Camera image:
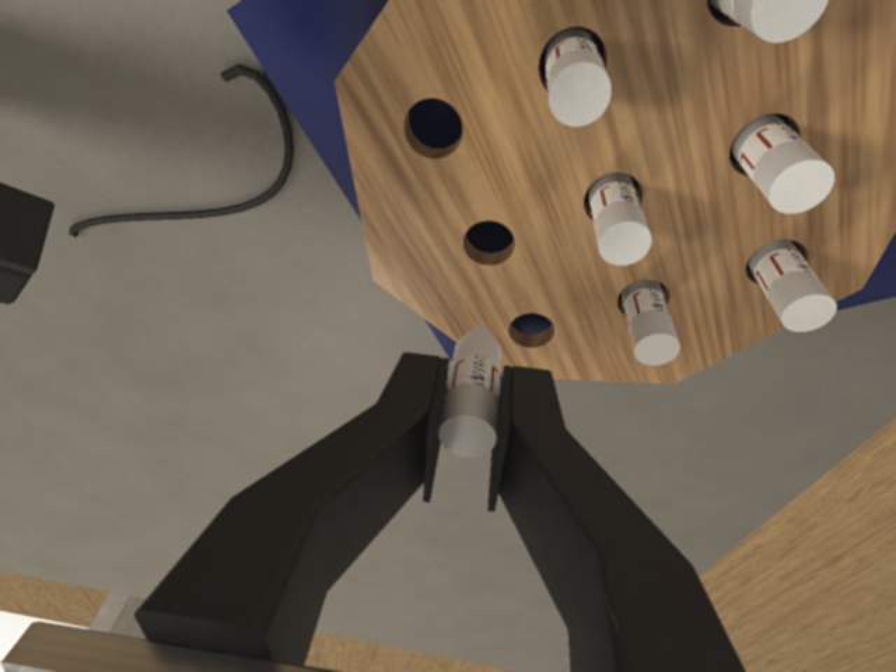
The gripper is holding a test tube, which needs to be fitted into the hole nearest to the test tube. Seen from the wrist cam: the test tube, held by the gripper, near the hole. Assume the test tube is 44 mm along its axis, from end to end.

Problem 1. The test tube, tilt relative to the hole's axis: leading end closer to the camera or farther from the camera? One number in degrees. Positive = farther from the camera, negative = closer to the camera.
8

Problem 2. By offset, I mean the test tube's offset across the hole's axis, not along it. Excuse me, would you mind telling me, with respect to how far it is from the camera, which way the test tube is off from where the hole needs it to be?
Too far from the camera

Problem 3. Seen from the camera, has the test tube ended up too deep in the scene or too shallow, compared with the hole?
Too deep

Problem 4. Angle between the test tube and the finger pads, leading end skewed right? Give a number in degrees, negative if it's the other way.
0
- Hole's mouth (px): (488, 243)
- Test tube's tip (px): (480, 329)
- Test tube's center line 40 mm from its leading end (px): (468, 424)
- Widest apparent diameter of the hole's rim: 52 px
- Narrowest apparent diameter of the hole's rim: 45 px
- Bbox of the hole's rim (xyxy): [463, 220, 515, 265]
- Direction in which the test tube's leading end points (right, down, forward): [0.12, -0.55, 0.83]
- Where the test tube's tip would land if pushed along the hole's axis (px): (486, 275)
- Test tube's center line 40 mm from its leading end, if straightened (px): (468, 440)
